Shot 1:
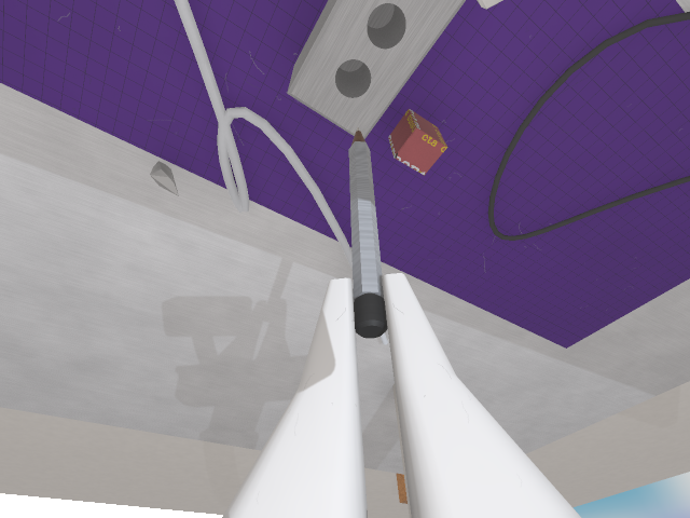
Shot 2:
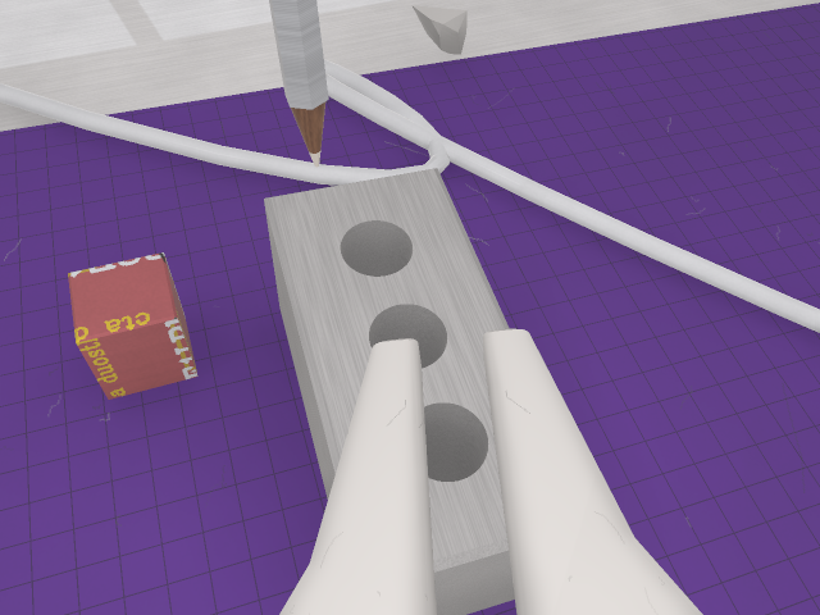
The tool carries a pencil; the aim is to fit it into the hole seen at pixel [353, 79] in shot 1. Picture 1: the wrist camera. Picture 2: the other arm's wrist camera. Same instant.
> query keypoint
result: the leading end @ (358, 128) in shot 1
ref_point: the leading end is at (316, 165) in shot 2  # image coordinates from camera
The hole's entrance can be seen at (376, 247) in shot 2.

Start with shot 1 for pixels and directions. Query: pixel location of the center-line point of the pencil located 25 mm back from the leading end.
(360, 162)
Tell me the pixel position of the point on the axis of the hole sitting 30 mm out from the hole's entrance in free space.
(356, 104)
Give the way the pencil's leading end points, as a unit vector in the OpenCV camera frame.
[-0.02, -0.76, 0.65]
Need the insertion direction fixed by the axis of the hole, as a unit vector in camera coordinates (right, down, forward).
[-0.03, -0.68, 0.73]
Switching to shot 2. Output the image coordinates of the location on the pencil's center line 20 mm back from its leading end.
(304, 81)
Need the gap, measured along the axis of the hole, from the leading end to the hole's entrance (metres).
0.0156
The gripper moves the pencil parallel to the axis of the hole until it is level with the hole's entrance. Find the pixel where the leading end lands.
(320, 216)
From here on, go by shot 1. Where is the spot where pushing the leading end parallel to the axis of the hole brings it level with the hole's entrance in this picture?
(356, 114)
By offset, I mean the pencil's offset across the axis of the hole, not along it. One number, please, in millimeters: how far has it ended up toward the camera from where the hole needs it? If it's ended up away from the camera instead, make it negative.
-15.4 mm
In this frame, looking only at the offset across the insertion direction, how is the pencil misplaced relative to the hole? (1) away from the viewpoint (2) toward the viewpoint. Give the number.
1
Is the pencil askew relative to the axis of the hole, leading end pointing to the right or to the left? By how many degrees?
2 degrees right
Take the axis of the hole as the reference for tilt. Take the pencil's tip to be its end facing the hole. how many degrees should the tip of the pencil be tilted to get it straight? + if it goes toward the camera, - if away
-6°
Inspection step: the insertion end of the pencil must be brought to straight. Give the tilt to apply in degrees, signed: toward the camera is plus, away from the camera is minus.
-6°
